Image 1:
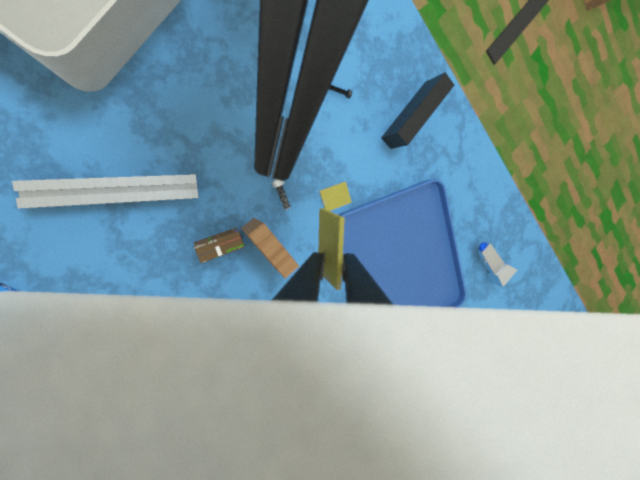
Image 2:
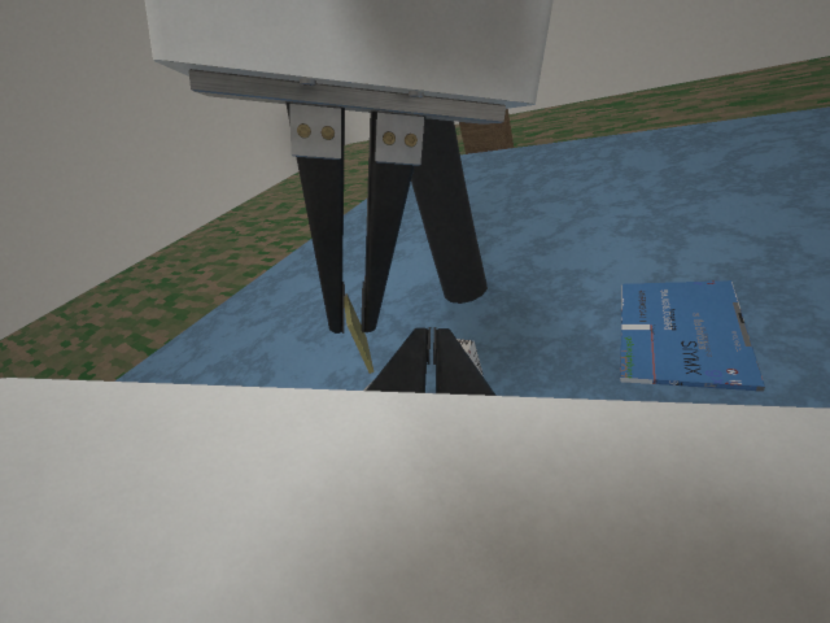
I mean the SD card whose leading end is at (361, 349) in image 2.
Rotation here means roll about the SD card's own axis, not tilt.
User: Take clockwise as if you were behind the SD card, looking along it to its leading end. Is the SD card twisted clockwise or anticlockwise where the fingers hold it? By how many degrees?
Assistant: clockwise, 23°
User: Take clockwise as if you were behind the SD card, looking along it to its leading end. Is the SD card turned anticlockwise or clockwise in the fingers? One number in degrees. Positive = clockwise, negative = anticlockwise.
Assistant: 23
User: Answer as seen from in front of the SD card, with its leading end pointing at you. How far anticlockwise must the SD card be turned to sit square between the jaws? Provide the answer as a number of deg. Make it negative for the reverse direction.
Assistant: -23
